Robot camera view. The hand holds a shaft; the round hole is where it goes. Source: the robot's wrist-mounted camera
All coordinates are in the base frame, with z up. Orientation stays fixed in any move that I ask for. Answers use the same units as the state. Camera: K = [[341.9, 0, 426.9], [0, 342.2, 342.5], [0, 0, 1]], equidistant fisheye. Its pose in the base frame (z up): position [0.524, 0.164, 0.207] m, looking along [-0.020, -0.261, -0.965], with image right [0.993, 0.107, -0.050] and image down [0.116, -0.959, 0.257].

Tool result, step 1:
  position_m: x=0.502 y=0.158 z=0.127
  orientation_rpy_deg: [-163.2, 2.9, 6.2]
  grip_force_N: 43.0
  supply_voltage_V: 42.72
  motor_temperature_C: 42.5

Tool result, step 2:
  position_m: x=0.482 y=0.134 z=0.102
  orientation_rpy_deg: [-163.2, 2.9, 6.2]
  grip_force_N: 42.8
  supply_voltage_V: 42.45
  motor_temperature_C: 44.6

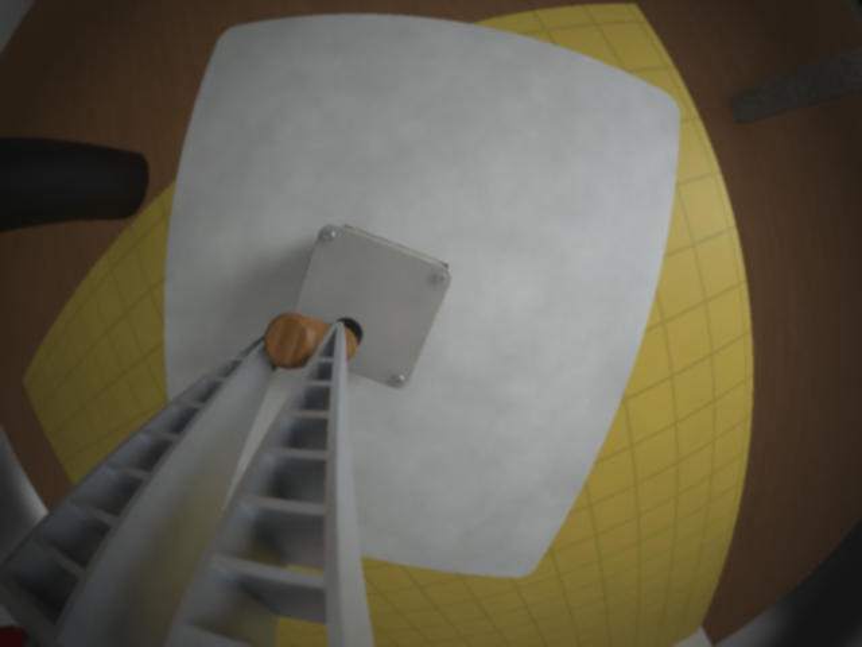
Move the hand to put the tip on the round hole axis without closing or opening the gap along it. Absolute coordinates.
x=0.482 y=0.135 z=0.102

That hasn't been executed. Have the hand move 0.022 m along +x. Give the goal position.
x=0.504 y=0.134 z=0.102

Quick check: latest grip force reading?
42.8 N
